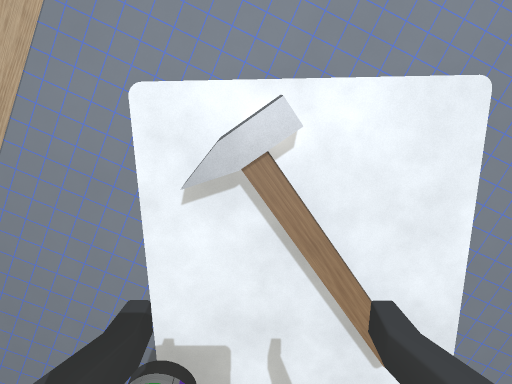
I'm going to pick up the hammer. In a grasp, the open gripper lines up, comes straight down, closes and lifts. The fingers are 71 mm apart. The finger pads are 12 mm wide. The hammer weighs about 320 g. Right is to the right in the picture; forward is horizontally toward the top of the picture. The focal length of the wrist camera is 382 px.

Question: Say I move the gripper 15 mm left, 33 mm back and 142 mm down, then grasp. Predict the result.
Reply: A finger hits the hammer on the way in.
